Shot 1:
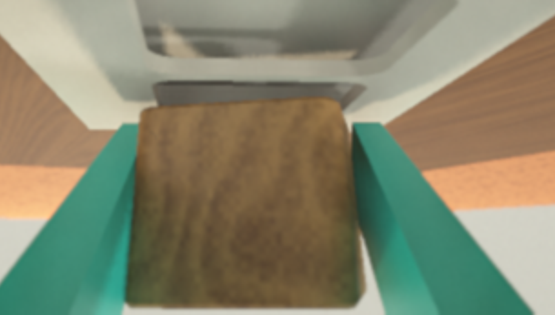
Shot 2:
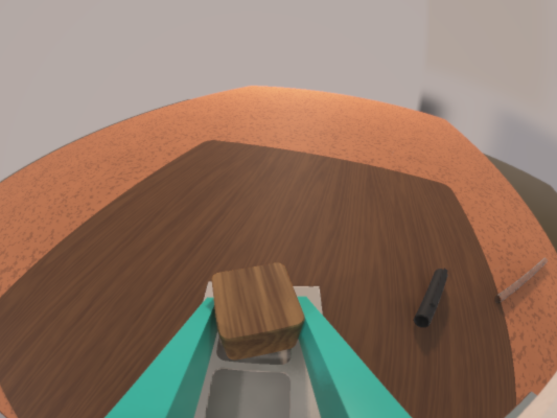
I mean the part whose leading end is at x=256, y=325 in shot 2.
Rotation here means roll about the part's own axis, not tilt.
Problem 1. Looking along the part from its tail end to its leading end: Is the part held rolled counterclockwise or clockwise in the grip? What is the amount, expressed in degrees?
Counterclockwise, 11.9°
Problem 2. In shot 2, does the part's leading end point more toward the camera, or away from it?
Away
